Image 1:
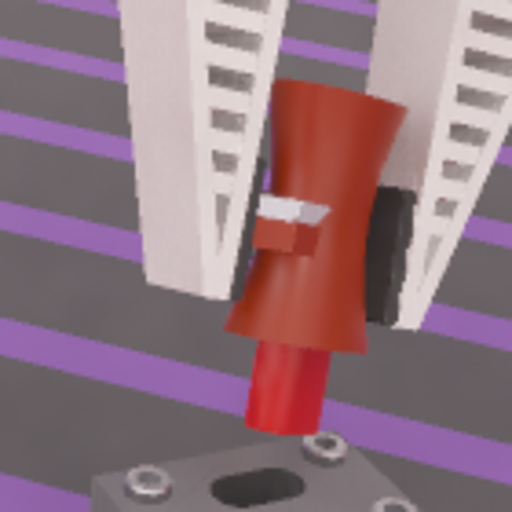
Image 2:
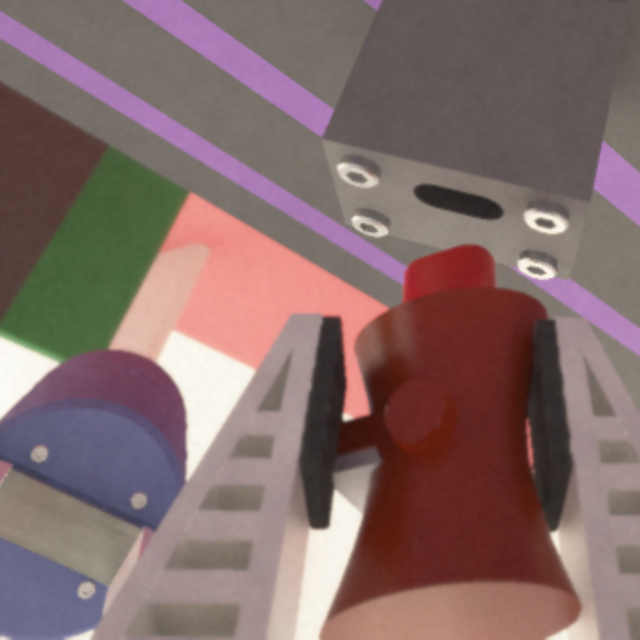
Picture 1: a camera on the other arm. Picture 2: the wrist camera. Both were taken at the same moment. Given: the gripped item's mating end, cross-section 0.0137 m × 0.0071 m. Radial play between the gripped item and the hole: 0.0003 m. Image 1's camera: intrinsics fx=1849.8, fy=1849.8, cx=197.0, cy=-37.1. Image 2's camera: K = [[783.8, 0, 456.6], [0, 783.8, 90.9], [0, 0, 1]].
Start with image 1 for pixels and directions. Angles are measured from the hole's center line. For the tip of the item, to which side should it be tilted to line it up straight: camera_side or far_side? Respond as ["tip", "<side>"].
["tip", "far_side"]

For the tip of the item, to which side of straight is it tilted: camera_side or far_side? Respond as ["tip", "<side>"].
["tip", "camera_side"]

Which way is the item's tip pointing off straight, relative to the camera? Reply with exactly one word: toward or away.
toward

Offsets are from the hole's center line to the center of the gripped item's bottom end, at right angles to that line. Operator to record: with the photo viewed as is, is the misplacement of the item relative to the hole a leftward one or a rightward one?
Rightward

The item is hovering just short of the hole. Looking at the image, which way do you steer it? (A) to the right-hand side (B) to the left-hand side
B

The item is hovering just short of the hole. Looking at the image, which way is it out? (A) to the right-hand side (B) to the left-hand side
A
